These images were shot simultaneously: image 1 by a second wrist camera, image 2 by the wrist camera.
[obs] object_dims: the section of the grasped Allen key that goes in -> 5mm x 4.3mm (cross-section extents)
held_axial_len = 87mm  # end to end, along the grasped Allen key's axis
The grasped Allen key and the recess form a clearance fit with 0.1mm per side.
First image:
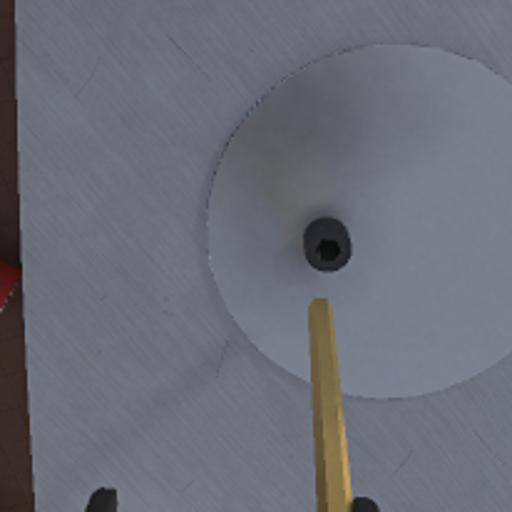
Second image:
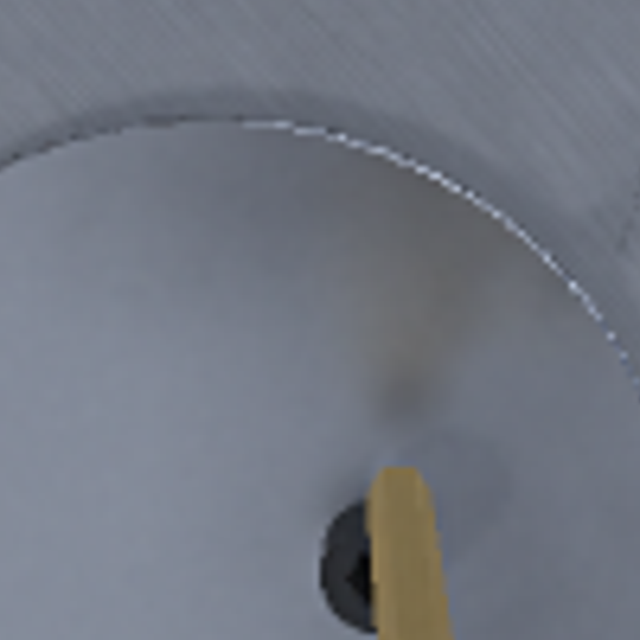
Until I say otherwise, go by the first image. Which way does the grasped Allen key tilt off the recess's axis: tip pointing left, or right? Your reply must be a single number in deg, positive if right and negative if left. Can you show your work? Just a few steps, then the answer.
Tip at [319, 307]
50 mm back along its center line: [329, 426]
If it were straight, that would be at [337, 428]
The difference has a component of 7.6 px left
At about 6.38 px/mm, that's 7.6 / 6.38 = 1.2 mm
Its rear end leans asin(1.2 / 50) = 1° that way, so its tip points right
=> +1
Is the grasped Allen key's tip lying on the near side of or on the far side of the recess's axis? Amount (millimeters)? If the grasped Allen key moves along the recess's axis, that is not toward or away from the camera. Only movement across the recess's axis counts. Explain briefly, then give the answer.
The first image: tip at [319, 307], recess at [328, 250]
The second image: tip at [398, 491], recess at [380, 579]
Let g be the gap along the axis, d the offset away from the first image's camera, and s the offset to the right in the first image
s ≈ -3.6 mm
In the first image it looks 10.9 mm out along the axis: 0.33 g + 0.94 d + 0.02 s = 10.9
In the second image it looks -6.9 mm out along the axis: 0.3 g - 0.93 d + 0.22 s = -6.9
Solving: g = 7.6 mm, d = 9.0 mm
=> Far side, 9.0 mm
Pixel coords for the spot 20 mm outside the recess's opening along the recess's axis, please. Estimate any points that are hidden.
[335, 285]
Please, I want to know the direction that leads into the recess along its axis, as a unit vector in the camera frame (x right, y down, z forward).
[0.03, -0.40, 0.92]
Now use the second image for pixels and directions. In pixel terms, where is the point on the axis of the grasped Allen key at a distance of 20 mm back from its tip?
[407, 569]
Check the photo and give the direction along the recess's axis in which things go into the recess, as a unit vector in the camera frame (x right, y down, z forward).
[0.00, -0.43, 0.90]
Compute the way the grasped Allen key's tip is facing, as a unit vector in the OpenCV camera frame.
[-0.02, -0.44, 0.90]
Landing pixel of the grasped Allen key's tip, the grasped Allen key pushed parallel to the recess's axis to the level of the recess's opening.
[398, 466]
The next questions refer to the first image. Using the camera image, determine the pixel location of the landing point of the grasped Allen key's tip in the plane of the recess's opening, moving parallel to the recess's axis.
[317, 293]
